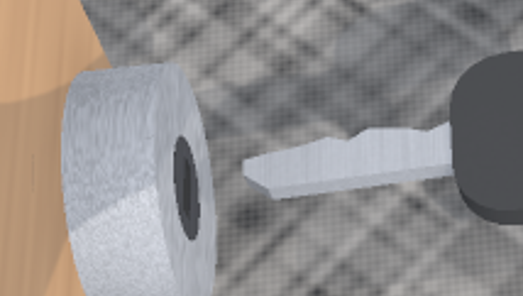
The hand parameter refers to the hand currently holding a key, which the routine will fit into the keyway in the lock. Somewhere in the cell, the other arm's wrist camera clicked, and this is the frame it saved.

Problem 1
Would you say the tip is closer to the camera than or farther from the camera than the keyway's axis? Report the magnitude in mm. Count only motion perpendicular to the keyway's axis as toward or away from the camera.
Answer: Farther, 1 mm
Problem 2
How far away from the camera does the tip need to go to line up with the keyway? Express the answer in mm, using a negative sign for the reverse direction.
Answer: -1
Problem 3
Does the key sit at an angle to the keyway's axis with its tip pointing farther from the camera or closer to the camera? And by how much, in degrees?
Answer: Farther, 2 degrees
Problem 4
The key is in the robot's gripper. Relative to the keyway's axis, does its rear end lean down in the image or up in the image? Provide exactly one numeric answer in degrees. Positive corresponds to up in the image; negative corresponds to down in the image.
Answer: 1
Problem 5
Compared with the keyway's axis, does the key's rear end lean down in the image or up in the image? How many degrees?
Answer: Up, 1 degree
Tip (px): (246, 173)
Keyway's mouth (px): (186, 188)
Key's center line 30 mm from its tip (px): (487, 140)
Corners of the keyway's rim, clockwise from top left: (184, 154), (190, 169), (189, 222), (182, 207)
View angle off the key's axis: 77 degrees
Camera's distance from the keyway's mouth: 26.2 cm
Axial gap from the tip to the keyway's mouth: 7 mm
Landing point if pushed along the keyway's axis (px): (187, 179)
